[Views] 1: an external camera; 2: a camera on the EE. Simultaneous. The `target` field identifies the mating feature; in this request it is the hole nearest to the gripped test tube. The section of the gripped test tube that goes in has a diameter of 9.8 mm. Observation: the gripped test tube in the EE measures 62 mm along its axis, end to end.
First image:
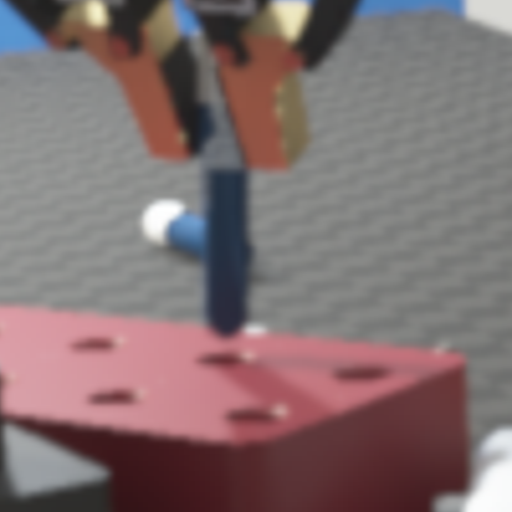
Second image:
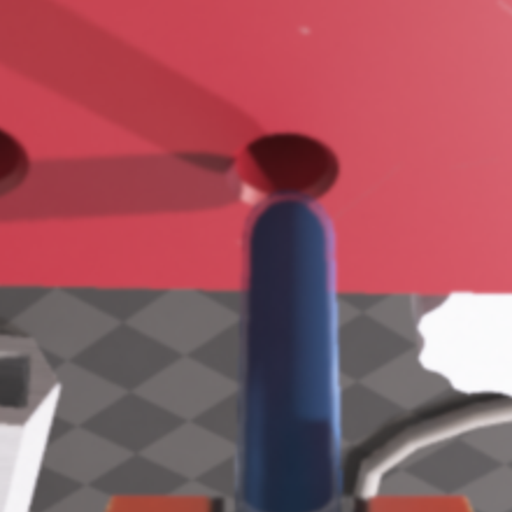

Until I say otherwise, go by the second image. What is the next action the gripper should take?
Tilt the gripped test tube's back end 4° right and 2° towards the camera, pivoting on its tip. Move the gripped test tube 0.0011 m towards the camera. Then guide it straight in.
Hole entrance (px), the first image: (225, 358)
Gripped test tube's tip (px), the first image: (226, 340)
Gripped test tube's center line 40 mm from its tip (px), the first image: (227, 144)
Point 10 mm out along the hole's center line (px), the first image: (222, 310)
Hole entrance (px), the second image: (282, 171)
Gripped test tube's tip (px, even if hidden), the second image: (288, 201)
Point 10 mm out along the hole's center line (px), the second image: (288, 241)
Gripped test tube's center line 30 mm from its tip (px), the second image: (288, 450)
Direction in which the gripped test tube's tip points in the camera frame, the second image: [0.00, -0.71, 0.71]
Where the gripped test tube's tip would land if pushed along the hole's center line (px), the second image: (286, 178)
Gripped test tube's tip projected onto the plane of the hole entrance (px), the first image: (227, 357)
